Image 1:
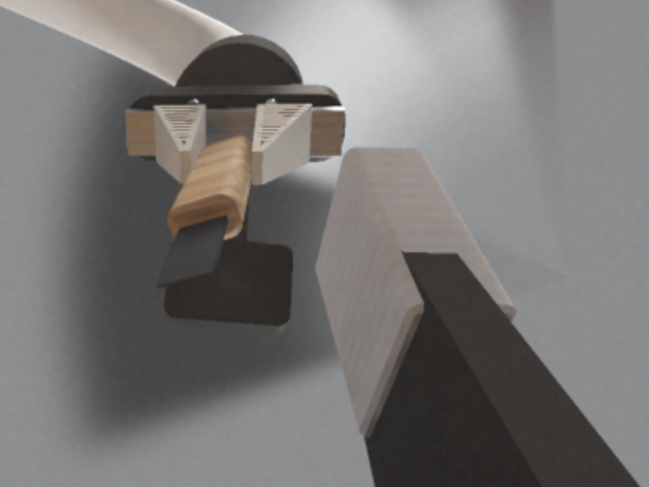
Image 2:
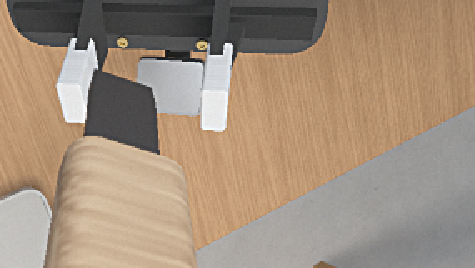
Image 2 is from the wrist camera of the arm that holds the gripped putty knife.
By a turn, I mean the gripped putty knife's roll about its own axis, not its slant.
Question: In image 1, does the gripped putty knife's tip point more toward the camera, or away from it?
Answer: Toward
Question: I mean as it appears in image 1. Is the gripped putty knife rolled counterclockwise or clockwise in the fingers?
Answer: Counterclockwise
